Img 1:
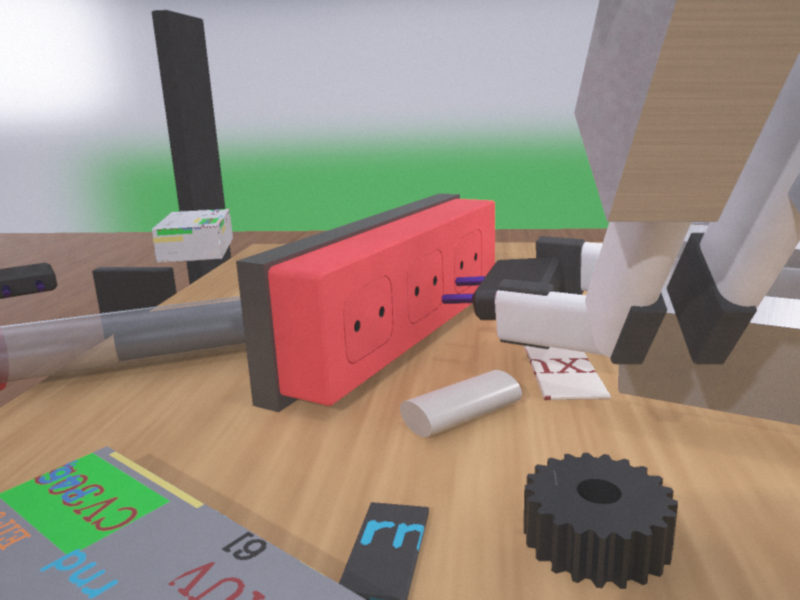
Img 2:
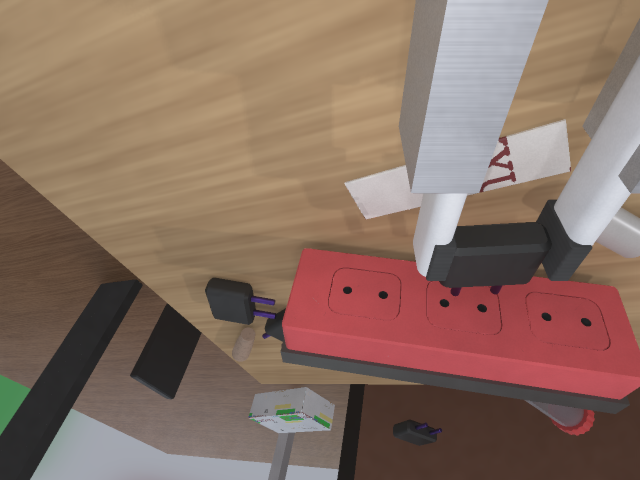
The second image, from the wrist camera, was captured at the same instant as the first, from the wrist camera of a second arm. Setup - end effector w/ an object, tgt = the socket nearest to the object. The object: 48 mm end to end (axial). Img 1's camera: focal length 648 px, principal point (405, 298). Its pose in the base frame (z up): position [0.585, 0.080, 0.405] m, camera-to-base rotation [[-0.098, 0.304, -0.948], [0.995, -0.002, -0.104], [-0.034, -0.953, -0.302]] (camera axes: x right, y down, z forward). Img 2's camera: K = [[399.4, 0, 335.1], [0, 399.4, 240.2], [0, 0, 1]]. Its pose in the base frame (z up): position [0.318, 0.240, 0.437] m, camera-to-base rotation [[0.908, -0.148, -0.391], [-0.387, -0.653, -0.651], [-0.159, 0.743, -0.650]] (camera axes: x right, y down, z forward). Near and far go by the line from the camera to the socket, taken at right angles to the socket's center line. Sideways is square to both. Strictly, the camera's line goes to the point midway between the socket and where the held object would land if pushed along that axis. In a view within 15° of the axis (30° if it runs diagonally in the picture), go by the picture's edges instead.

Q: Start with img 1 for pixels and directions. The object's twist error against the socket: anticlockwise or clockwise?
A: The twist error is anticlockwise.
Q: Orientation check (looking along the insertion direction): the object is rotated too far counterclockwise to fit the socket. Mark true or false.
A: True
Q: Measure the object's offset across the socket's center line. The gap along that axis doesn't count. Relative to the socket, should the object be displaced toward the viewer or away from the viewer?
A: Away from the viewer
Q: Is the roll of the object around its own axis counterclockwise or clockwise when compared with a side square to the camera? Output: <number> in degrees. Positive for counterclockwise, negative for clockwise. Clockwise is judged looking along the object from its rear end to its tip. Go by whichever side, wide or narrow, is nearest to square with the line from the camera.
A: 24
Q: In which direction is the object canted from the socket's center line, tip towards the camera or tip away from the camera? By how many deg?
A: 2 degrees towards
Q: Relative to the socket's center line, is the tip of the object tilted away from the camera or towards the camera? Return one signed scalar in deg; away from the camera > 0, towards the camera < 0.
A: -2
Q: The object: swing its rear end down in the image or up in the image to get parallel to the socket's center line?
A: Down
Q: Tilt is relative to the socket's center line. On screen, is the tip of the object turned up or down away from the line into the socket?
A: down
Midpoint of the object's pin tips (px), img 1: (449, 290)
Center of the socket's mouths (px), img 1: (426, 285)
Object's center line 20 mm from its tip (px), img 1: (491, 288)
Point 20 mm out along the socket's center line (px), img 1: (465, 290)
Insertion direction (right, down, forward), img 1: [-0.88, -0.12, 0.47]
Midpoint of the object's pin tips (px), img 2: (474, 291)
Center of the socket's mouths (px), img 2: (463, 305)
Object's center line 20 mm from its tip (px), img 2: (483, 271)
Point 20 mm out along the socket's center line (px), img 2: (473, 283)
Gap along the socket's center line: 13.3 mm
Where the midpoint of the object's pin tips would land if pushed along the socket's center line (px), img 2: (467, 306)
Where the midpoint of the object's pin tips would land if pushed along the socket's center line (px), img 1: (423, 287)
